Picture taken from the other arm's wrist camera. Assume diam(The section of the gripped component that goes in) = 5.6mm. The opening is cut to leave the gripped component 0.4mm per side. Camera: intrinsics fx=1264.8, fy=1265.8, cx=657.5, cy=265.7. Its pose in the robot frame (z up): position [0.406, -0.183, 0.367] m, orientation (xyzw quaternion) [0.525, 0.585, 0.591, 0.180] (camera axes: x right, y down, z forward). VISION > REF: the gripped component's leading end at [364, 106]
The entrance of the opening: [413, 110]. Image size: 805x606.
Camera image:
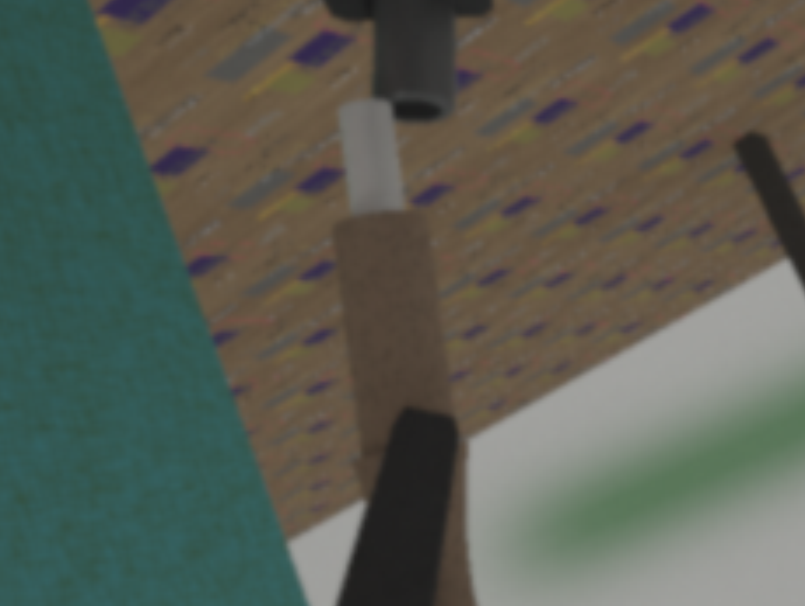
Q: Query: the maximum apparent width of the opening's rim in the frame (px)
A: 59
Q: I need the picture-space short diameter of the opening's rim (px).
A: 21
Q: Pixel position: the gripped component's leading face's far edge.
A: [364, 114]
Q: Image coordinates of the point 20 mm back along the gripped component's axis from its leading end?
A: [389, 288]
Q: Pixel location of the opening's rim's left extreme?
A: [384, 109]
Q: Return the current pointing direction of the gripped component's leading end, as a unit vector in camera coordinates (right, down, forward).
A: [-0.16, -0.98, 0.15]
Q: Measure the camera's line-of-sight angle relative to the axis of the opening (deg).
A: 69
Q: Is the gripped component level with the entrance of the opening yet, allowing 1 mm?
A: yes
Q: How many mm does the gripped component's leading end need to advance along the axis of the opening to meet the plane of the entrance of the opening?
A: 1 mm
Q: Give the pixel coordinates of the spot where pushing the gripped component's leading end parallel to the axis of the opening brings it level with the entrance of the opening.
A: [364, 101]
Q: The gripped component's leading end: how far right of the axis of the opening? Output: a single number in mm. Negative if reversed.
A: -5
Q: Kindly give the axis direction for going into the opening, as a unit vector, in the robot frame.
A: [-0.17, 0.33, -0.93]
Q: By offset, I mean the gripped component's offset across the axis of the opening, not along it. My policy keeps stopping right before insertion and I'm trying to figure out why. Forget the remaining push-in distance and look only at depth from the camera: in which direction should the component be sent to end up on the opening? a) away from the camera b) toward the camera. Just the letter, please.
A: a
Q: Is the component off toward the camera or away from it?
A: toward
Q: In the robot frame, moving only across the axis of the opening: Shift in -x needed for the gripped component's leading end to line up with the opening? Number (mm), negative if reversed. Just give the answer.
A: -1
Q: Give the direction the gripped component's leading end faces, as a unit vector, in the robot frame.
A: [-0.21, 0.18, -0.96]
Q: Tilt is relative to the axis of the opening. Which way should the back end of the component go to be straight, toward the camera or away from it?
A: Toward the camera, by 4°.
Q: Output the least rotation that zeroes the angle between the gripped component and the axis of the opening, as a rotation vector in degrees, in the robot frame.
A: [9, -2, -2]
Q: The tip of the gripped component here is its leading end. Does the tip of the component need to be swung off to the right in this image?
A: Yes.
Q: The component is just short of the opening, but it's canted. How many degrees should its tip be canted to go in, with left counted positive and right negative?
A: -8°
